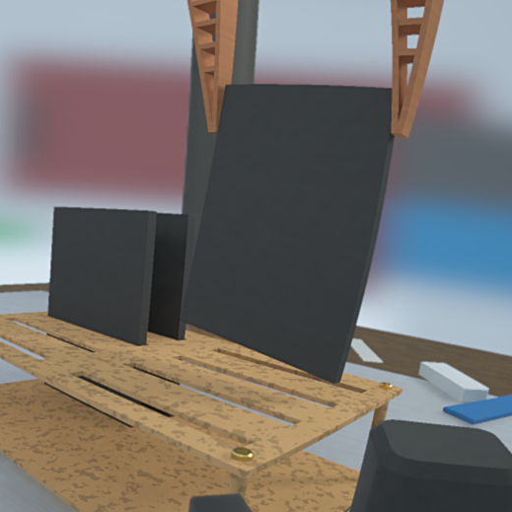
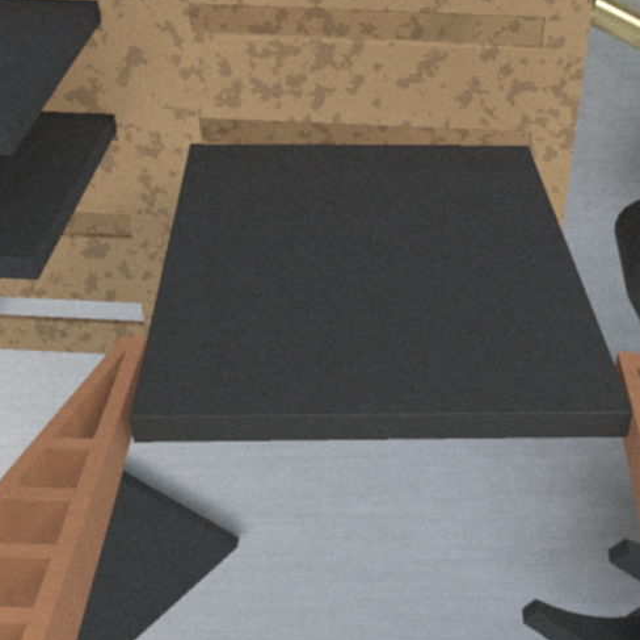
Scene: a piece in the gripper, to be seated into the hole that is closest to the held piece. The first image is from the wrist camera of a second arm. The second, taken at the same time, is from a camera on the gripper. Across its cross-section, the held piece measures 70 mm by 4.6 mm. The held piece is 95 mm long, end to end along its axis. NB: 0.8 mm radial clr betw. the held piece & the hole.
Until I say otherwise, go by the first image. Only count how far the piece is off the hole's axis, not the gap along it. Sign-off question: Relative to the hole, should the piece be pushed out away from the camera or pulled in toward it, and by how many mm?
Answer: In toward the camera, 1.4 mm
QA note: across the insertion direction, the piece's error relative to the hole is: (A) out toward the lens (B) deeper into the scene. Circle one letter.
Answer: B
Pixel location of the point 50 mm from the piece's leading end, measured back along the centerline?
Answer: (284, 209)
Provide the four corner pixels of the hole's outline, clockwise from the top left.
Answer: (169, 356), (180, 354), (338, 403), (330, 407)
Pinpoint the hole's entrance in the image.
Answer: (246, 378)
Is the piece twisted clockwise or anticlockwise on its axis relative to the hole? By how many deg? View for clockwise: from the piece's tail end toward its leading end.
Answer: 0°
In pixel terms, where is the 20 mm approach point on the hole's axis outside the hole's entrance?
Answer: (253, 323)
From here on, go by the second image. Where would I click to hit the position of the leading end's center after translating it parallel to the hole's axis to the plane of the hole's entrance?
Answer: (364, 131)
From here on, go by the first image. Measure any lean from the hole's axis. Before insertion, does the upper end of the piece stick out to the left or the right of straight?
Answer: right
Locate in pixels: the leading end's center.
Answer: (253, 349)
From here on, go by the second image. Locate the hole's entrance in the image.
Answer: (364, 138)
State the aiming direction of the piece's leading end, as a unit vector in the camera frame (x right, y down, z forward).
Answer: [-0.06, -0.58, 0.81]
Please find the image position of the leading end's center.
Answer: (360, 154)
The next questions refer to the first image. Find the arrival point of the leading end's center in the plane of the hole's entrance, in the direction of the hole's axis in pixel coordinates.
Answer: (249, 377)
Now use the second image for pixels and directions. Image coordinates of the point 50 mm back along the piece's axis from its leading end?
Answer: (370, 272)
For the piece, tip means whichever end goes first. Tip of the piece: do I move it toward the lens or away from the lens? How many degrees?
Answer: Toward the lens, 5°
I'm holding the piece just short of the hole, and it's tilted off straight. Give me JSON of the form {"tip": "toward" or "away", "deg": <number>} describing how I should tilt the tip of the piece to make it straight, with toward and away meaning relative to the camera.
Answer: {"tip": "toward", "deg": 5}
